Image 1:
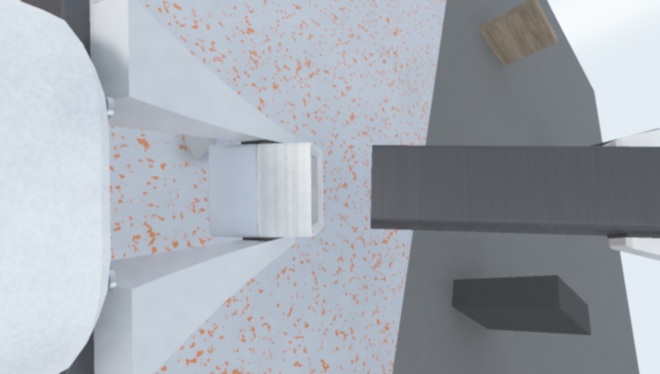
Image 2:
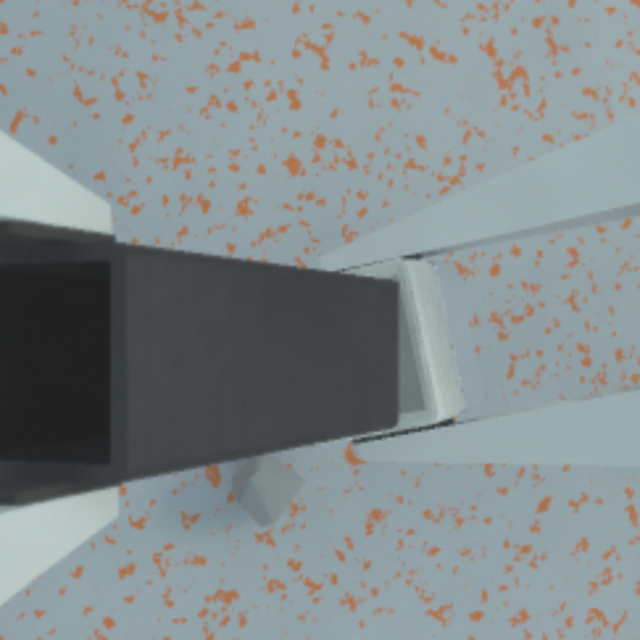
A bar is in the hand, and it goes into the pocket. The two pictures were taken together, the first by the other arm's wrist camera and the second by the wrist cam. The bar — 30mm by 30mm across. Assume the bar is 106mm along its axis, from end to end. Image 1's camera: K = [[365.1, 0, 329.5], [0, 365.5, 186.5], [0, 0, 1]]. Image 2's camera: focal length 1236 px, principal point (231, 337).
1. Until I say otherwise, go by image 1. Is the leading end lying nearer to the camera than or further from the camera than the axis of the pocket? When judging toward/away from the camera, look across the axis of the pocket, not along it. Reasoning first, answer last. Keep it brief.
Image 1: leading end at (371, 189), pocket at (317, 189)
Image 2: leading end at (328, 354), pocket at (344, 355)
Let g be the gap along the axis, d the offset away from image 1's camera, and s the offset downward in image 1
s ≈ 0.4 mm
In image 1 it looks 22.1 mm out along the axis: 0.99 g + 0.14 d = 22.1
In image 2 it looks 3.1 mm out along the axis: 0.35 g + 0.93 d + 0.07 s = 3.1
Solving: g = 23.1 mm, d = -5.4 mm
Answer: nearer

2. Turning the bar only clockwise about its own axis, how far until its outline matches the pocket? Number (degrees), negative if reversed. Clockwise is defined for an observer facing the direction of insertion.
-11

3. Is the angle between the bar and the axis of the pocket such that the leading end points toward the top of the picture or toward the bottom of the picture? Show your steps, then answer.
Leading end at (371, 189)
50 mm back along its center line: (497, 191)
If it were straight, that would be at (497, 187)
The difference has a component of 4.4 px toward the bottom of the picture
At about 2.51 px/mm, that's 4.4 / 2.51 = 1.8 mm
Its tail end leans asin(1.8 / 50) = 2° that way, so its leading end points toward the top of the picture
Answer: up
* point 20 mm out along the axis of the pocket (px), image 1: (363, 188)
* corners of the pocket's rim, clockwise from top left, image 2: (269, 303), (394, 273), (423, 411), (296, 434)
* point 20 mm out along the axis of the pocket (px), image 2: (310, 360)
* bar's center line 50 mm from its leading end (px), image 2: (219, 357)
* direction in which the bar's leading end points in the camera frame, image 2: [0.44, 0.00, 0.90]
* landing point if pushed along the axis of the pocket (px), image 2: (366, 349)
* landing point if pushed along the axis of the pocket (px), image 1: (315, 190)
